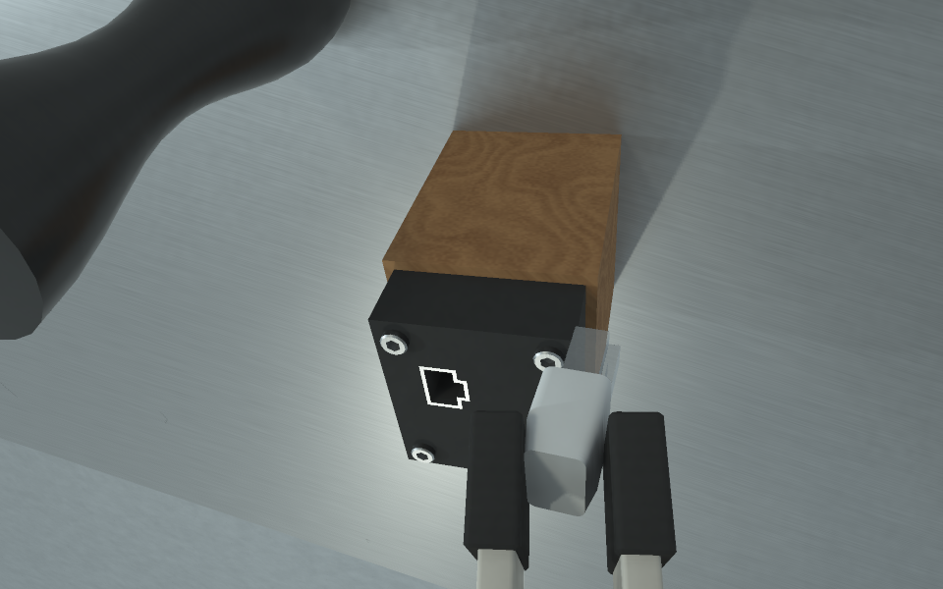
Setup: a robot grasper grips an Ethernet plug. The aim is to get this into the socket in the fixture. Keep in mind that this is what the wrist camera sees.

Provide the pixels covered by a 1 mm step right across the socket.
4.2
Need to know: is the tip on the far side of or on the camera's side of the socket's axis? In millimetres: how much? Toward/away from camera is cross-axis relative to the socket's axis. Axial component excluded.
camera's side, 27.8 mm
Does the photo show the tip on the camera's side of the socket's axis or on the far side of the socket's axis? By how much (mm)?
camera's side, 27.8 mm
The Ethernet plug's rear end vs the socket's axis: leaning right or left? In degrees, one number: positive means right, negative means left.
-5
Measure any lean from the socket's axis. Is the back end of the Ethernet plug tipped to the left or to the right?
left
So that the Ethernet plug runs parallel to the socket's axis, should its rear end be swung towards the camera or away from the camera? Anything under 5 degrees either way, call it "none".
none
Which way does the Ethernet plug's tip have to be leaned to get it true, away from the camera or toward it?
Toward
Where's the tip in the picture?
(592, 349)
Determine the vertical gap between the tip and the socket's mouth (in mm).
1.6 mm
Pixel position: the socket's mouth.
(441, 387)
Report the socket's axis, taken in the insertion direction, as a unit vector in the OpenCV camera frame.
[0.24, -0.66, 0.71]
